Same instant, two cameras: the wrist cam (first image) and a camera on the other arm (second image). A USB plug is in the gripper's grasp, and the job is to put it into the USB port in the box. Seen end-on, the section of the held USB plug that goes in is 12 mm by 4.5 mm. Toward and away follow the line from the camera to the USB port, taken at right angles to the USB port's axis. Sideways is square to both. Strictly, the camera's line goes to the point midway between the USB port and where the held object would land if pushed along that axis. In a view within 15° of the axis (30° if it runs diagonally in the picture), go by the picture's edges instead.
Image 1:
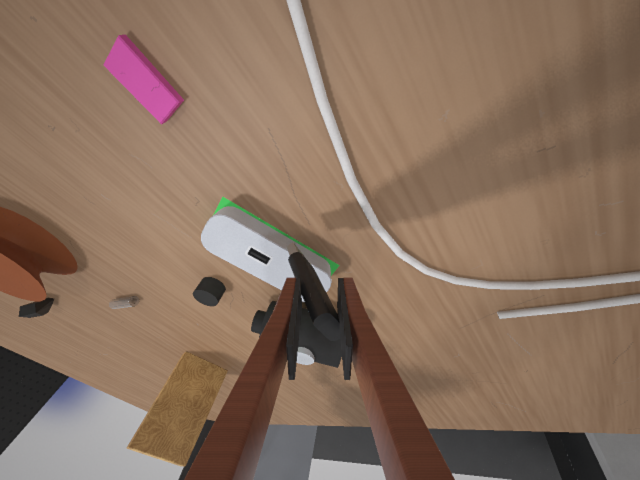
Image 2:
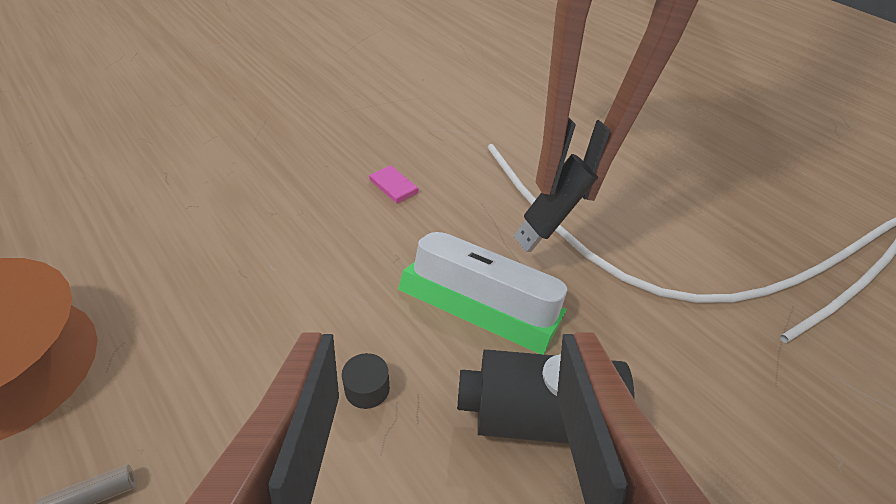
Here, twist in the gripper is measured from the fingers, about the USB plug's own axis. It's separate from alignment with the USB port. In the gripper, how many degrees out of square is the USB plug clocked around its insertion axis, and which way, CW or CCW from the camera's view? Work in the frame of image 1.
30° CCW
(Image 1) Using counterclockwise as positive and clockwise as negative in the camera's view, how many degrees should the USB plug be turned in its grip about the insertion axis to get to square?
-30°
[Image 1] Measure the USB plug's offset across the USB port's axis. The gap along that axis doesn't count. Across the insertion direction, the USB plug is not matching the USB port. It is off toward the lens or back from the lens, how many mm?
Toward the lens, 13.7 mm.
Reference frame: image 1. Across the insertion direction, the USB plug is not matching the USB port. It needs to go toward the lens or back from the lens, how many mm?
Back from the lens, 13.7 mm.
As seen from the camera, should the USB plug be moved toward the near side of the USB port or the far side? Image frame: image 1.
far
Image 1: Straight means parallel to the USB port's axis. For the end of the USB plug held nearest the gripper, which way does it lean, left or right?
right
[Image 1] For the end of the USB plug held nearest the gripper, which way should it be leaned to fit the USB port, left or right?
left
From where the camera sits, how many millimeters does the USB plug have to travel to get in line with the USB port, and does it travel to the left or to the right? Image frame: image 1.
17.8 mm, to the left
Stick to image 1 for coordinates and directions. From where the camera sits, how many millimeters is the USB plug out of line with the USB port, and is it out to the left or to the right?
17.8 mm, to the right
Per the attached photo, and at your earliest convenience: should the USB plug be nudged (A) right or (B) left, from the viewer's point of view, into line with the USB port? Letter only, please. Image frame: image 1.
B
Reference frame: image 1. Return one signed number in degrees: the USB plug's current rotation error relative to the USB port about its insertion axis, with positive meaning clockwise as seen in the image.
26
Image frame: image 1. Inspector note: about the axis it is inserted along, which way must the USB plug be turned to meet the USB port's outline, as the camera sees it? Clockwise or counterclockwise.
counterclockwise
